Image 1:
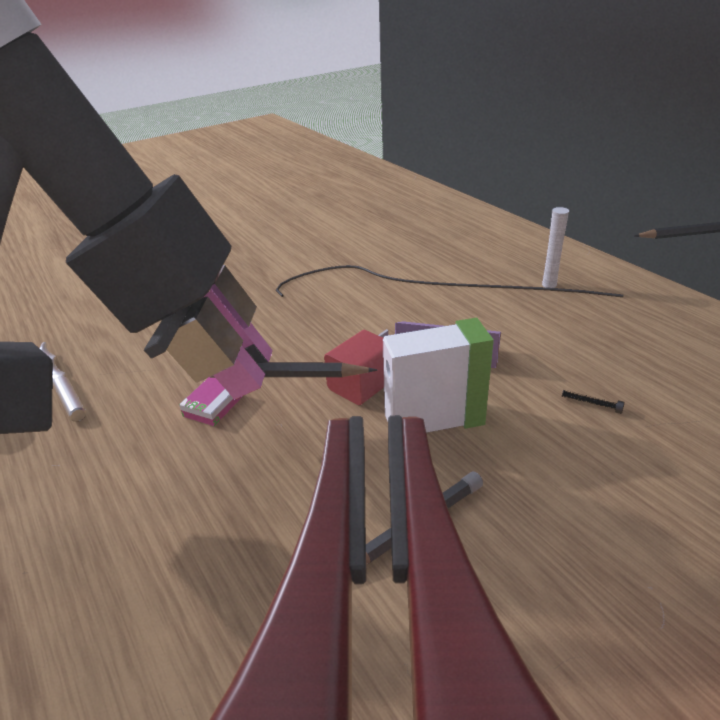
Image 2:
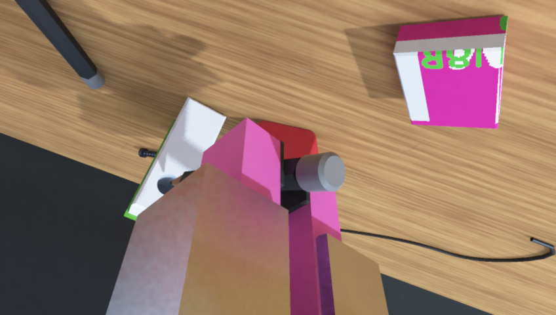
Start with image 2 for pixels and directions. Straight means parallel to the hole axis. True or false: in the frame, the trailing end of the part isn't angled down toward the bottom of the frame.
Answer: False
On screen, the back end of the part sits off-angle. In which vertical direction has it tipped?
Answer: Down
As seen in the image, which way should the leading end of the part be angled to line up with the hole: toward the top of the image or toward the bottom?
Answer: bottom
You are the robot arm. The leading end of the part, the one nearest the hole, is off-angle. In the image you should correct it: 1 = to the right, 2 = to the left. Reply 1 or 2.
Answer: 1
